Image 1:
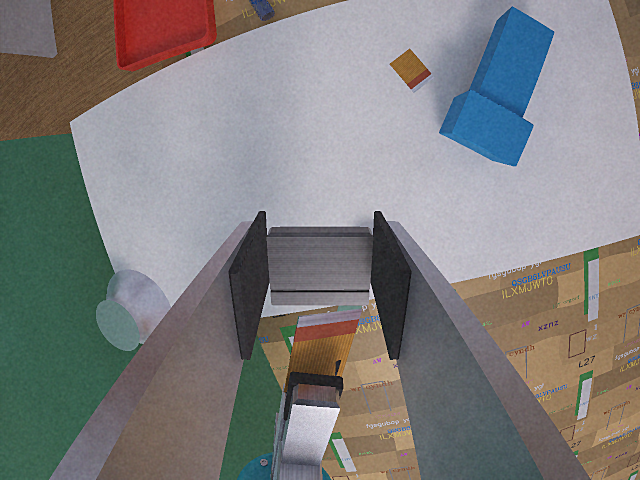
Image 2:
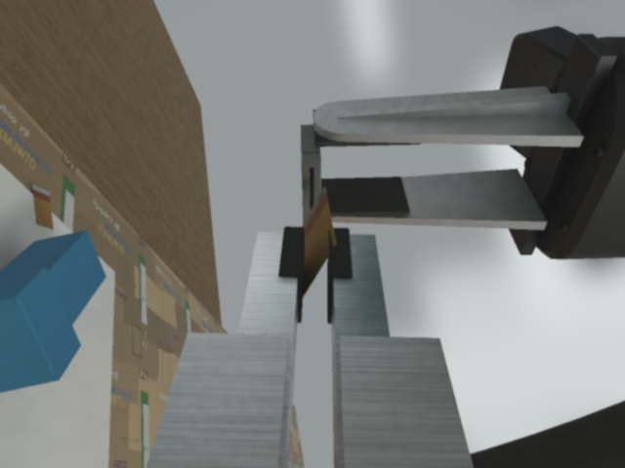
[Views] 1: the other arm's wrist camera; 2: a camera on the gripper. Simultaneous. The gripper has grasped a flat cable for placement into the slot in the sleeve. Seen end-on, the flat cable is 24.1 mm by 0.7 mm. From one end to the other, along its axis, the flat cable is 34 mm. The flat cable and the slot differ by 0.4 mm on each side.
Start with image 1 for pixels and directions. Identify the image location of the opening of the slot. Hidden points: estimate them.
[319, 300]

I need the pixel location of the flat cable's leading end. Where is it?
[331, 312]

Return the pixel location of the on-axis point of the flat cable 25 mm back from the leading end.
[317, 369]

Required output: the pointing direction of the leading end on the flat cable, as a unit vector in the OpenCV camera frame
[0.19, -0.92, -0.34]

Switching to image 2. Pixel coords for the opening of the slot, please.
[311, 197]

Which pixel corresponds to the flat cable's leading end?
[308, 215]

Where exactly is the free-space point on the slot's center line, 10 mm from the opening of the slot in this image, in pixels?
[312, 216]

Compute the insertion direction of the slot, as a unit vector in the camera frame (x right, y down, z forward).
[-0.04, -0.69, 0.72]

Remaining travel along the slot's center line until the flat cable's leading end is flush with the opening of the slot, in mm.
5.5 mm

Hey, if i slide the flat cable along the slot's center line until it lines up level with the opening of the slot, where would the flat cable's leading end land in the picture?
[308, 205]

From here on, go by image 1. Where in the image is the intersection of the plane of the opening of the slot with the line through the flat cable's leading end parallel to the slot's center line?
[332, 298]

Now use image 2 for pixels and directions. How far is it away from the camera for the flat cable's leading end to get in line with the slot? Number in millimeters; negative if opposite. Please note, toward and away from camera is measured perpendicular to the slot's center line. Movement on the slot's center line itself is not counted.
-3.8

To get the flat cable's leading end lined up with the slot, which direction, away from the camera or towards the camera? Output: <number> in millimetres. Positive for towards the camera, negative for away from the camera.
3.8

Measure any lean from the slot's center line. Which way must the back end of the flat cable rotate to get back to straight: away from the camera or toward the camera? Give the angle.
Away from the camera, 11°

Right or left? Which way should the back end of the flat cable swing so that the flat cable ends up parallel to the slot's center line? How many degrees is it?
Left, 3 degrees

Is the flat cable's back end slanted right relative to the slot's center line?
Yes

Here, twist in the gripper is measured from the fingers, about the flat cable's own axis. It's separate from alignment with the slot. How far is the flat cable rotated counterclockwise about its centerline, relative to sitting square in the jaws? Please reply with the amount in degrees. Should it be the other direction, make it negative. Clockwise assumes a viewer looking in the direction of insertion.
-26

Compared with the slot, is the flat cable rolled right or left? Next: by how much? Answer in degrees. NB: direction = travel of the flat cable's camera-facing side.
Right, 27 degrees

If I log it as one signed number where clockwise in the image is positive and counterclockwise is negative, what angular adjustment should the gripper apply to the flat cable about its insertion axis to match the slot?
-27°
